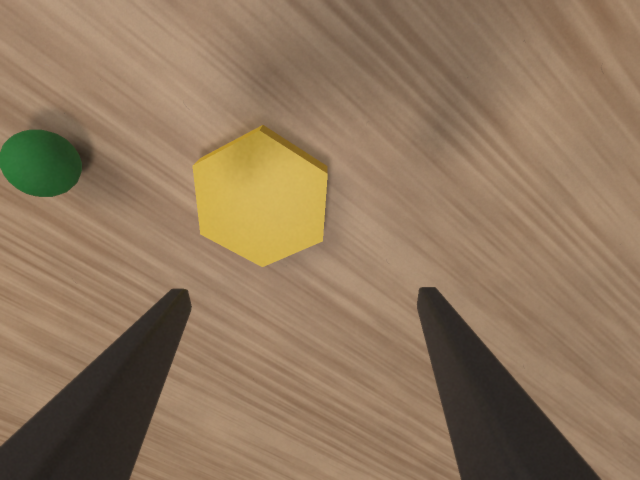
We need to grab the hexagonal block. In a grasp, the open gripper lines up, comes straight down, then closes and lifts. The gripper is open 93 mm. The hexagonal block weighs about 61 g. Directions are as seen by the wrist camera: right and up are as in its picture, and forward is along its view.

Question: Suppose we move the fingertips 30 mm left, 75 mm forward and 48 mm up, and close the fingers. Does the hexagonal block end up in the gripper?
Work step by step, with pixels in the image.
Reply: Open fingertips: [183, 200] and [335, 198]
Their height above the table: 5 mm
Way in: clear.
The fingers overlap it by 8 mm from their tips.
Width at the pads: 76 mm
Once gripped, the pads press on it head-on.
Weight: about 61 g
Center of mass: [262, 200], 1 mm horizontally from the middle of where it's gripped
The pads can hold that.
Answer: Yes.

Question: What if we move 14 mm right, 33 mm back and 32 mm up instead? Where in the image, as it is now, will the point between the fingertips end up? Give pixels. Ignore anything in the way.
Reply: [341, 213]

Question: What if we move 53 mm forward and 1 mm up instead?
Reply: [307, 280]

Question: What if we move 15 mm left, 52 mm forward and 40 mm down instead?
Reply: [280, 355]

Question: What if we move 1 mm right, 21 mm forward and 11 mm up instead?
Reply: [307, 268]

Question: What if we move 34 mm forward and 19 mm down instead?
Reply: [306, 324]

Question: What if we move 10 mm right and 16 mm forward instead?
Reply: [327, 292]

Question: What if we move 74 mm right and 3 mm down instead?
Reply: [483, 306]
